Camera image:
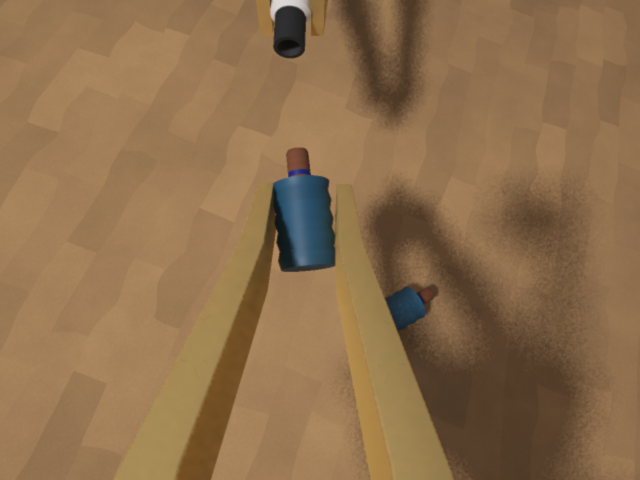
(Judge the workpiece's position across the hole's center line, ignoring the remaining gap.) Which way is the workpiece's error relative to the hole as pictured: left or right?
Right
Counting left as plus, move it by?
3.8 mm
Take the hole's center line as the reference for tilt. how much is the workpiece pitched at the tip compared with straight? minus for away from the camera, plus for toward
+6°
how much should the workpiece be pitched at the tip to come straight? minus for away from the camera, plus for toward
-6°
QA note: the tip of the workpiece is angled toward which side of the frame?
Left
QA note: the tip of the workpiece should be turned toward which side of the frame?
Right
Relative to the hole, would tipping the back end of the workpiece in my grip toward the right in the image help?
No
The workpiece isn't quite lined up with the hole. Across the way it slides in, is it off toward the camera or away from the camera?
away
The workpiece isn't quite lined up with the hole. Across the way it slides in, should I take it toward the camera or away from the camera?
toward
